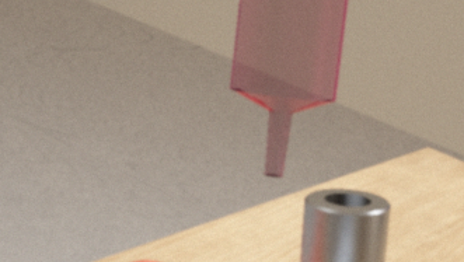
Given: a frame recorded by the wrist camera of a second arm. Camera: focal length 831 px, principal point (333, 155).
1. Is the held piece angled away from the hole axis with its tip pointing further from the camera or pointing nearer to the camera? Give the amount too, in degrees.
6.5 deg nearer

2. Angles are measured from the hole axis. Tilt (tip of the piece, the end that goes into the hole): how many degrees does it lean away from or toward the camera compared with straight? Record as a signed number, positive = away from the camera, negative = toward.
-6.5°

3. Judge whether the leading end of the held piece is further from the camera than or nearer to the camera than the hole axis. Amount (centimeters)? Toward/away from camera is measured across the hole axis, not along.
1.06 cm further

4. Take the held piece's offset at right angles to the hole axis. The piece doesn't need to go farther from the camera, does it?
No, it doesn't.

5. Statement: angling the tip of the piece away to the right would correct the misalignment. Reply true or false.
true

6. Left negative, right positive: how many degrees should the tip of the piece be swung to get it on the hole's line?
2.8°

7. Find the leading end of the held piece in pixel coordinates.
(273, 175)

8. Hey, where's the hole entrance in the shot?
(347, 199)

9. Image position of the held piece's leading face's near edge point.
(273, 177)

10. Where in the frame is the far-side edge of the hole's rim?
(347, 193)

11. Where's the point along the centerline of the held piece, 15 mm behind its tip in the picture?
(283, 90)

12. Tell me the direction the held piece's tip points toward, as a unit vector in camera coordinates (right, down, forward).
[-0.12, 0.99, 0.11]

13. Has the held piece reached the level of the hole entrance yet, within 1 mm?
Yes

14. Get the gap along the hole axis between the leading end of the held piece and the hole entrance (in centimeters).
0.03

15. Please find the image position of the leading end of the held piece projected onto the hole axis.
(347, 197)

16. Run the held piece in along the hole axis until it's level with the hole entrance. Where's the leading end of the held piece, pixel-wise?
(273, 177)

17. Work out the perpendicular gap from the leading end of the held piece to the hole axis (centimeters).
1.66
